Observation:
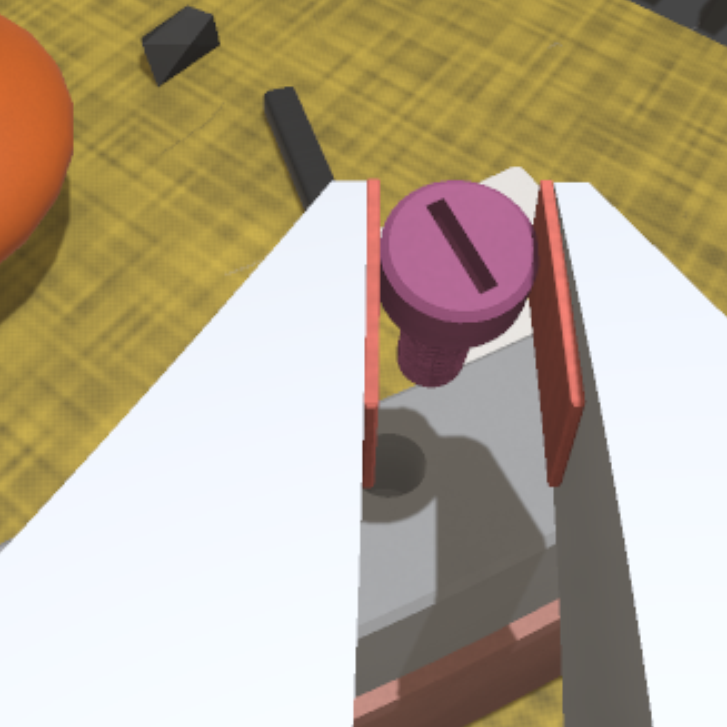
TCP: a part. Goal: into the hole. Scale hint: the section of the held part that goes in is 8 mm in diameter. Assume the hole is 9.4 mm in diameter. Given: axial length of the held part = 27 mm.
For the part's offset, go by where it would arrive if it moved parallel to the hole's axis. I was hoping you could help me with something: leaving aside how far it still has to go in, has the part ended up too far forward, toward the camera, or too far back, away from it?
back
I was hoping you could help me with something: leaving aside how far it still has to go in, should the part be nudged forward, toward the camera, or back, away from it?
forward
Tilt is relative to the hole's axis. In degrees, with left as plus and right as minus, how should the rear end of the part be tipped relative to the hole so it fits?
+4°
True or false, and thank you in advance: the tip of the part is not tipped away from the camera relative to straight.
False
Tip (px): [430, 357]
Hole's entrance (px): [388, 464]
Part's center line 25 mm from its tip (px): [458, 255]
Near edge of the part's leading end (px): [426, 388]
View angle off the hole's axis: 31 degrees
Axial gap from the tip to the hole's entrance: 17.1 mm
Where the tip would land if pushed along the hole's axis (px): [421, 438]
